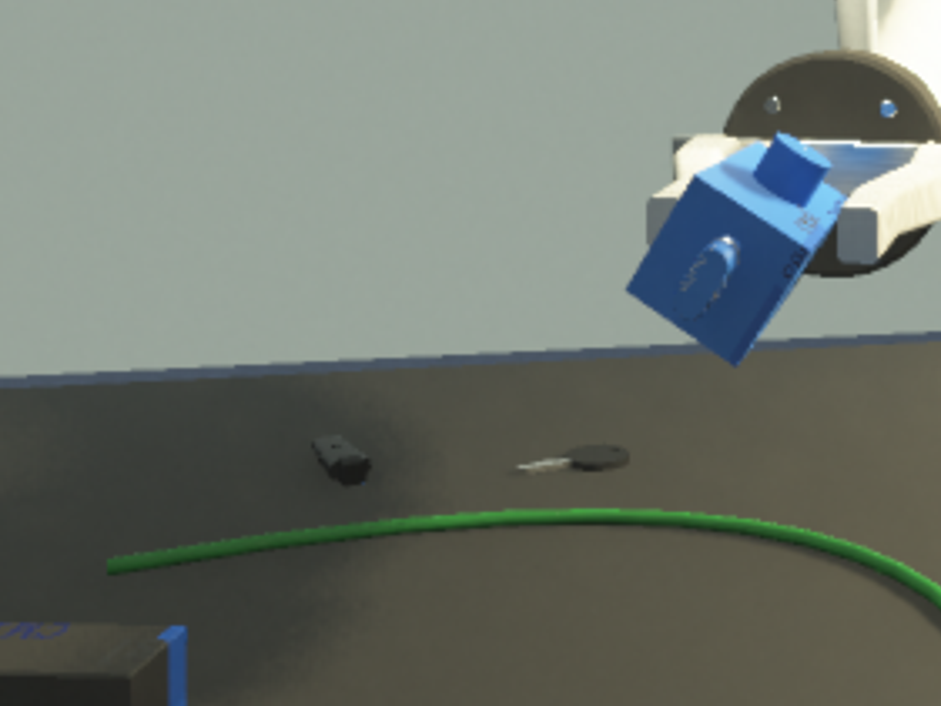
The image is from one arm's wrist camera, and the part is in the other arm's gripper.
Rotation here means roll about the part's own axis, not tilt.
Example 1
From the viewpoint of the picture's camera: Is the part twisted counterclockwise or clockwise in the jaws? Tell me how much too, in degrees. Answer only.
Clockwise, 31°
